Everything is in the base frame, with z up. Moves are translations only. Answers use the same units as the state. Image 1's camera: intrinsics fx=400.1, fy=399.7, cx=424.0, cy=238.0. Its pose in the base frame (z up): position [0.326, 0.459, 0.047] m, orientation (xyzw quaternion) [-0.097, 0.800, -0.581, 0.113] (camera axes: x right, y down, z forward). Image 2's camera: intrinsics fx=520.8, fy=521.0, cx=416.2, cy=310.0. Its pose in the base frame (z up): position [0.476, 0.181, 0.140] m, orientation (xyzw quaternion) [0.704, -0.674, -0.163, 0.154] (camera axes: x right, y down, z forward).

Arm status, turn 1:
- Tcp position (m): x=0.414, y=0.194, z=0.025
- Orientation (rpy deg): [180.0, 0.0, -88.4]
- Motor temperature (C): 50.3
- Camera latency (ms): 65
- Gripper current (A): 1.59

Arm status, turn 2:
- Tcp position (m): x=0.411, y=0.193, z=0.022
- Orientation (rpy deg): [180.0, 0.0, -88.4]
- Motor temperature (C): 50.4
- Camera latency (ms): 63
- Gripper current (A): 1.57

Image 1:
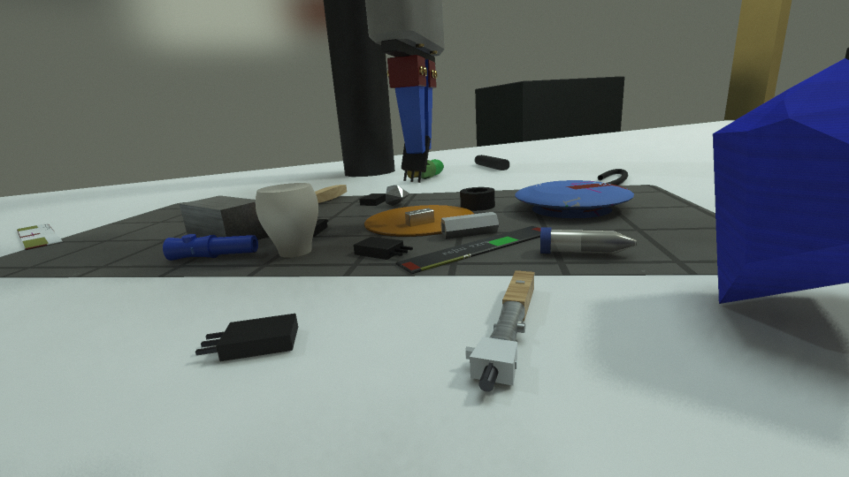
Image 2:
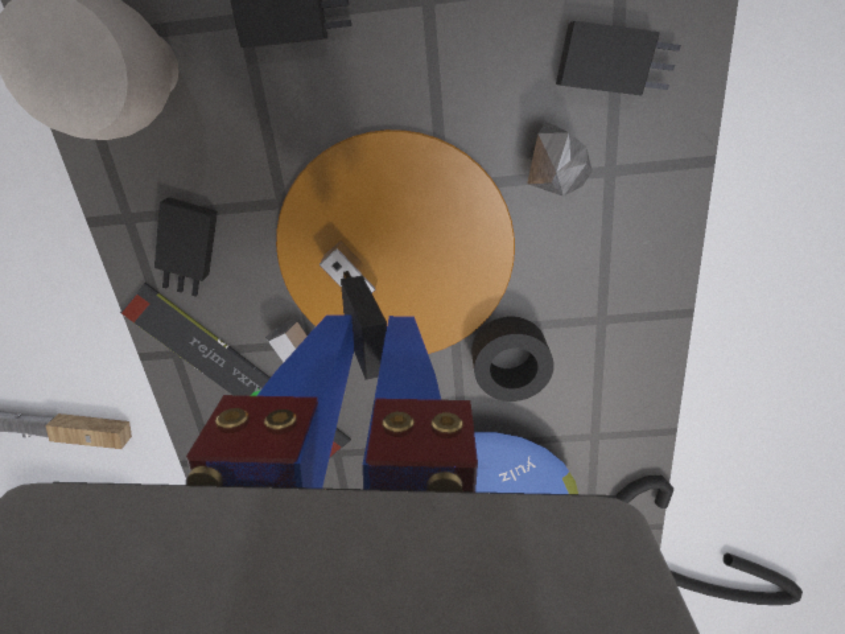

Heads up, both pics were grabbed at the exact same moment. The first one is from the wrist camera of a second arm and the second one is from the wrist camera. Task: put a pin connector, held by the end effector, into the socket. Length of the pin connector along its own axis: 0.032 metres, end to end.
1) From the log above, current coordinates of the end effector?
x=0.411, y=0.193, z=0.022
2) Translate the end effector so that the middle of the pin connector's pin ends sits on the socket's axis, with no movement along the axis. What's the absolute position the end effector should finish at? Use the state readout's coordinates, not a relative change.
x=0.406, y=0.196, z=0.022
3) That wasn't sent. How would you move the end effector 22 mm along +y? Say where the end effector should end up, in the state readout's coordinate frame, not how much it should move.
x=0.411, y=0.215, z=0.022
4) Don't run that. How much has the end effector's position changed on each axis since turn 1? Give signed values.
x=-0.003, y=-0.001, z=-0.003
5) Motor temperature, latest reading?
50.4 C
